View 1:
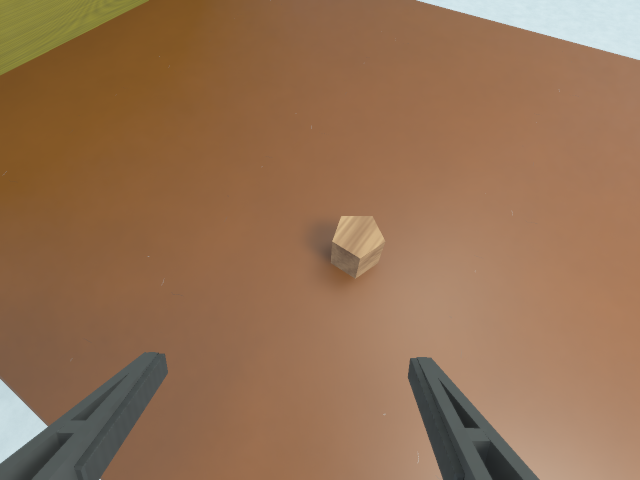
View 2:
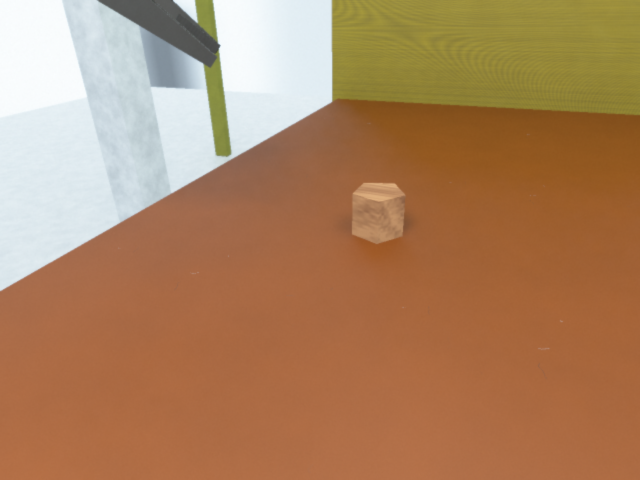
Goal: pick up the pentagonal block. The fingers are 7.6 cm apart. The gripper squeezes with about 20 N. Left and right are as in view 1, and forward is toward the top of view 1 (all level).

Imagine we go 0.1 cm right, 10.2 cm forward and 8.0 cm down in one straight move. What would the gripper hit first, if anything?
Nothing
